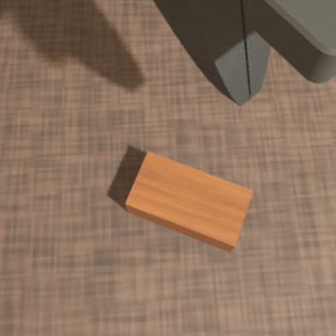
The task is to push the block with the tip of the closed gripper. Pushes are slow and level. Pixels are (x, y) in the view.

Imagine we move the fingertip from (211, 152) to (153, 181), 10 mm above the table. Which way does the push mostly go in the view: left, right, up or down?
left

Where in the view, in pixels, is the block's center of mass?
(188, 201)

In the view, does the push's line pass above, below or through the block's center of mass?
Above it

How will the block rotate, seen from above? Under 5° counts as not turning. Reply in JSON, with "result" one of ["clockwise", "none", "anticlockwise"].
{"result": "anticlockwise"}
